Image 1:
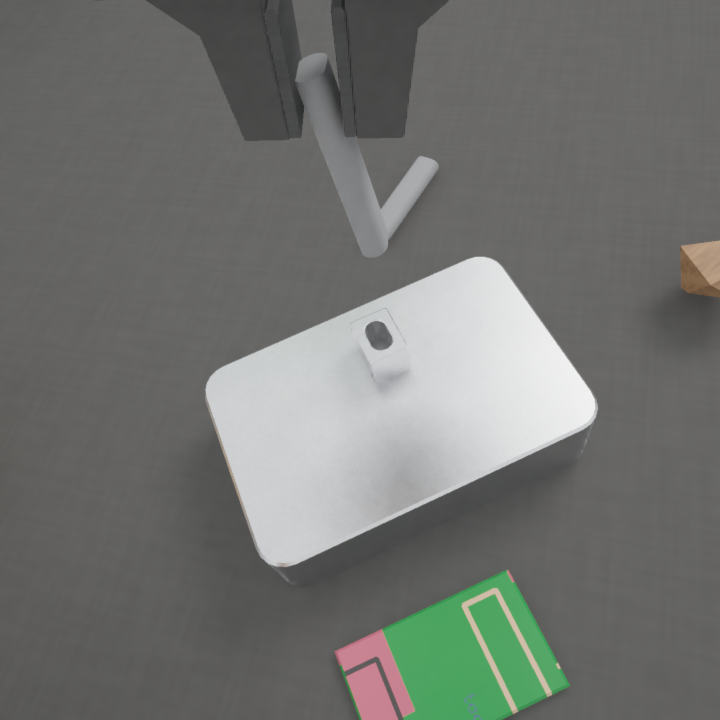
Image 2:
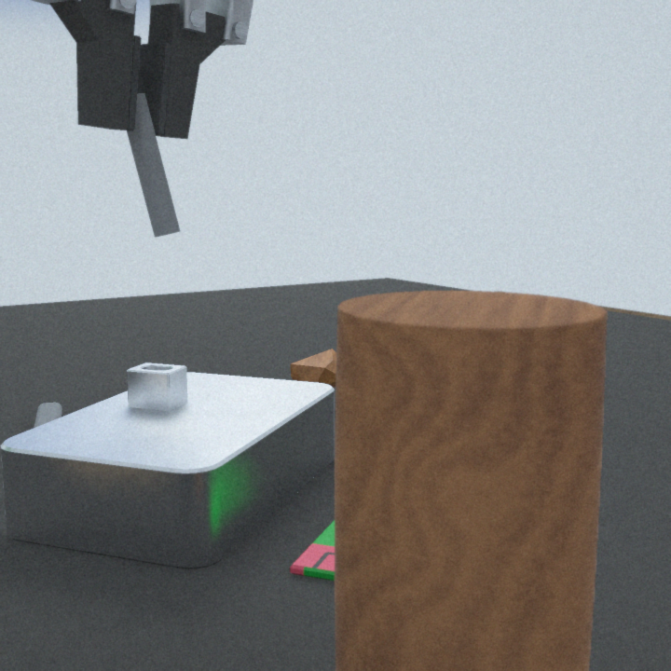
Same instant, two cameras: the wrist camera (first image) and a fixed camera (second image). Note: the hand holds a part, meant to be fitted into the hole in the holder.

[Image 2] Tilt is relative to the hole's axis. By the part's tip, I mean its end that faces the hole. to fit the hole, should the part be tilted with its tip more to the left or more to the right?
left

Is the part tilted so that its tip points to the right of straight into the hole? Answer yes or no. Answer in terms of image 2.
yes

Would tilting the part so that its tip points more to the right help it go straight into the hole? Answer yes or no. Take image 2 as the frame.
no

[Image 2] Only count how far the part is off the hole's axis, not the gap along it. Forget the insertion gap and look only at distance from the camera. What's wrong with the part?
Too far from the camera.

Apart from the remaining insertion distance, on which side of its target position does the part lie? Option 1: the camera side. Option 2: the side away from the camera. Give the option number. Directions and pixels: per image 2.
2

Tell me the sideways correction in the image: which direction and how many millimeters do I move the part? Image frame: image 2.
Left, 4.2 mm

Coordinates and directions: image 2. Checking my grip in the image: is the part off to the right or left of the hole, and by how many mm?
Right, 4.2 mm

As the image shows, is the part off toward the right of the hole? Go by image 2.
Yes
